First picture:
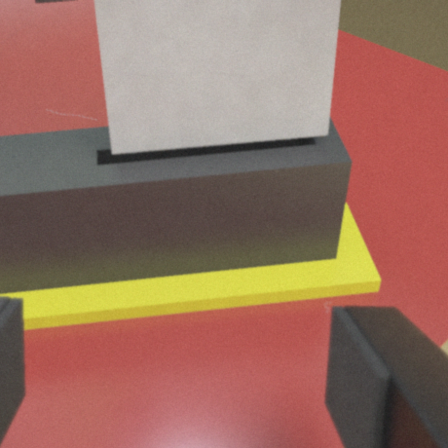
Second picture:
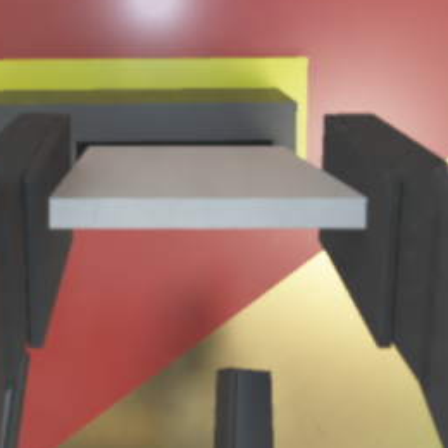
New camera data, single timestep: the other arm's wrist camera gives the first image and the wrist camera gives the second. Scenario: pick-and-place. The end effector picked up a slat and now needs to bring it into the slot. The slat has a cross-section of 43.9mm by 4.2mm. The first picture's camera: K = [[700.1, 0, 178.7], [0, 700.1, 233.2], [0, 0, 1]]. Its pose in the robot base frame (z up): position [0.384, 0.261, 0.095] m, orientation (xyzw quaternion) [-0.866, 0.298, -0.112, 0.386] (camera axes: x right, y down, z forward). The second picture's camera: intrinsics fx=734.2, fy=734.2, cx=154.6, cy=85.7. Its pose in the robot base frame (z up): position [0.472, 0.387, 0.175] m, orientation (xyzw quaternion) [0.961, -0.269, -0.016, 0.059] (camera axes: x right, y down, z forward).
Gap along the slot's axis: 1.8 mm
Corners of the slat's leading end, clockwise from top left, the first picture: [111, 144], [322, 125], [327, 135], [112, 154]
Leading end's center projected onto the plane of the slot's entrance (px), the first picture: [219, 147]
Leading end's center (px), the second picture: [186, 155]
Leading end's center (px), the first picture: [219, 140]
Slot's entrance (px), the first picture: [205, 147]
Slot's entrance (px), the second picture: [174, 151]

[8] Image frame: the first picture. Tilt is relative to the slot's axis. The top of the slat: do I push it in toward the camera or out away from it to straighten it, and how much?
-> In toward the camera, 5 degrees

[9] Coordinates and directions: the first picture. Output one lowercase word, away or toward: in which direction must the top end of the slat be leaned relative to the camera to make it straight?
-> toward
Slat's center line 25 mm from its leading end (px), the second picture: [192, 171]
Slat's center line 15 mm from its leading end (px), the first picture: [218, 71]
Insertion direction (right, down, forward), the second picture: [0.00, -0.12, 0.99]
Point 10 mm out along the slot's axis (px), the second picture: [175, 161]

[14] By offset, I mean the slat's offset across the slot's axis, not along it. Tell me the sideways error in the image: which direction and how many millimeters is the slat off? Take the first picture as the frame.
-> Right, 2.8 mm

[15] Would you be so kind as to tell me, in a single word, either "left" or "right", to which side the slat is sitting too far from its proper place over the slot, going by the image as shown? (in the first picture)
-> right

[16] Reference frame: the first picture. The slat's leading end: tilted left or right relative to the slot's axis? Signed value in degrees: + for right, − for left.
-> 1
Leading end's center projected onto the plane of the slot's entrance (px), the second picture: [186, 153]
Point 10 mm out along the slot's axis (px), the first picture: [205, 105]
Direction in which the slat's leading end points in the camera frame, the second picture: [0.00, -0.03, 1.00]

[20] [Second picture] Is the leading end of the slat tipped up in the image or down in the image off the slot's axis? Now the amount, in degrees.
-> 5 deg down
